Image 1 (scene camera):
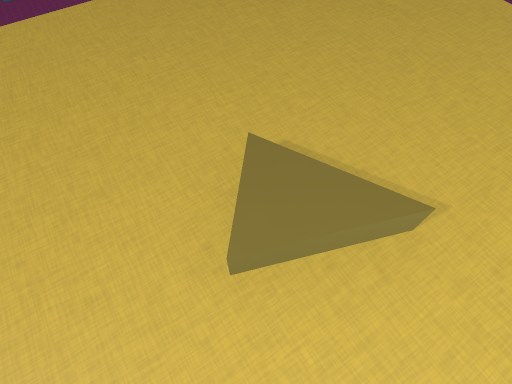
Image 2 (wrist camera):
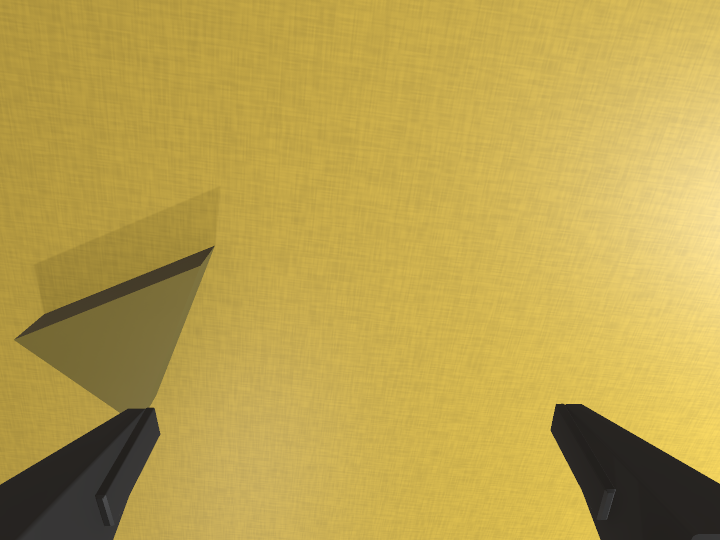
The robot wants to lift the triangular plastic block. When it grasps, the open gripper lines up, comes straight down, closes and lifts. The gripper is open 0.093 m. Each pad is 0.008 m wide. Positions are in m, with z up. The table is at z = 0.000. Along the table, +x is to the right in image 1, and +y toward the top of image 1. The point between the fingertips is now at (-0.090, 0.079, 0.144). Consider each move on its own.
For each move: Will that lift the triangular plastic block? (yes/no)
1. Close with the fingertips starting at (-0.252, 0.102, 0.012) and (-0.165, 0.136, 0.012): no
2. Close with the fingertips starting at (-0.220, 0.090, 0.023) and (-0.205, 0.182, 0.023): yes
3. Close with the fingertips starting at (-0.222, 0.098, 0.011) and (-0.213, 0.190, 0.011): yes
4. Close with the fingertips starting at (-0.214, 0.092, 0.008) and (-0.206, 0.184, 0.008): yes
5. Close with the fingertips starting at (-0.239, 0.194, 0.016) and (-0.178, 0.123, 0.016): no
